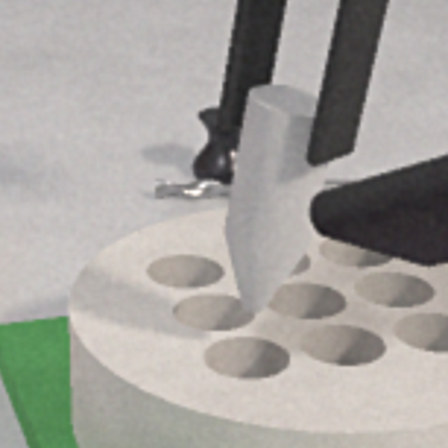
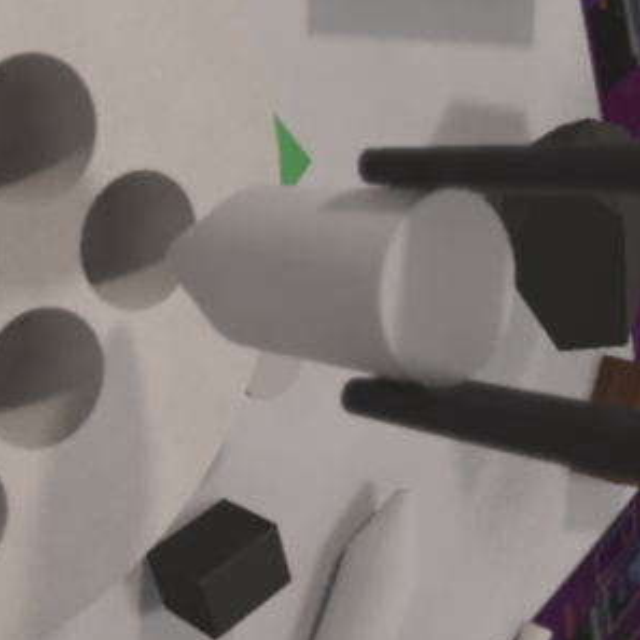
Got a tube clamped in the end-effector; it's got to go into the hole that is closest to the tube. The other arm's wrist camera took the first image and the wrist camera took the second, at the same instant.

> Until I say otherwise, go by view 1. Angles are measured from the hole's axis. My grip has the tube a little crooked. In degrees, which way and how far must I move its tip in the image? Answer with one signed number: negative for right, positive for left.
-7.3°

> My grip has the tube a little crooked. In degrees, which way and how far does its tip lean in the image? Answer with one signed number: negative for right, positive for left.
7.3°

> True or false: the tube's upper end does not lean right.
false

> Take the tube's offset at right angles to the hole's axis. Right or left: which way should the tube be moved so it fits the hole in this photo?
left

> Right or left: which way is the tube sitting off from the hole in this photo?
right

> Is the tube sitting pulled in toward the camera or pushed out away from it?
Pushed out away from the camera, 1.9 mm.
